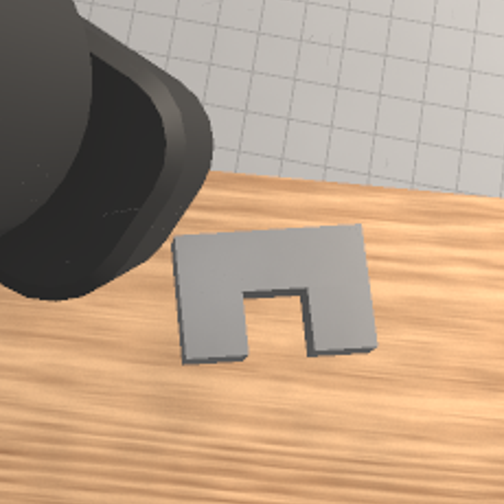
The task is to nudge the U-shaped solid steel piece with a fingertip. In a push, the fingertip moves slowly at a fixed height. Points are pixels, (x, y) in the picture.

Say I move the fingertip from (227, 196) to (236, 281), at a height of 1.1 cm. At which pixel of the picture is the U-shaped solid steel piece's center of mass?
(270, 288)

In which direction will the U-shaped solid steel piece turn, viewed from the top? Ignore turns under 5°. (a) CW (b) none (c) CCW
c
